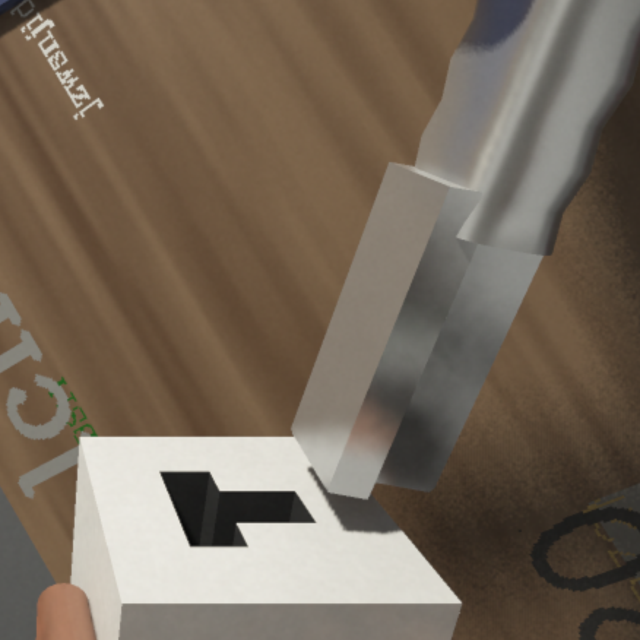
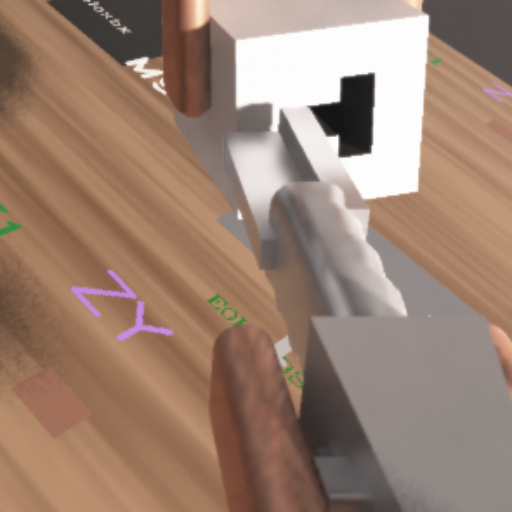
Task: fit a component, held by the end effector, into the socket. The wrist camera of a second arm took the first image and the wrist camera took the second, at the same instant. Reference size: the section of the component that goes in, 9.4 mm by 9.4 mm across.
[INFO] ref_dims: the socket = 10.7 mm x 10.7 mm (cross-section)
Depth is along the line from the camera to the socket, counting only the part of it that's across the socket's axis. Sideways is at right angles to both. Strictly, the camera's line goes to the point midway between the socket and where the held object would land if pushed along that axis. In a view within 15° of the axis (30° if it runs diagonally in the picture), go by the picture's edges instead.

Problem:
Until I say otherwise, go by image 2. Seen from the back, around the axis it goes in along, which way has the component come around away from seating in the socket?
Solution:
Clockwise
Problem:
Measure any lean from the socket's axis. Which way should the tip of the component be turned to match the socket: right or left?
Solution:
Left
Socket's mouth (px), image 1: (239, 506)
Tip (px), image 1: (364, 471)
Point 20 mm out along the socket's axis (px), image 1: (277, 268)
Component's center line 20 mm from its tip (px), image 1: (467, 228)
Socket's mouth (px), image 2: (331, 119)
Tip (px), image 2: (262, 143)
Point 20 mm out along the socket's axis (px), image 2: (416, 201)
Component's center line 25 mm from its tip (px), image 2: (317, 266)
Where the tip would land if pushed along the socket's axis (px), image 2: (253, 132)
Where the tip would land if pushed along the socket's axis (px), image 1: (356, 505)
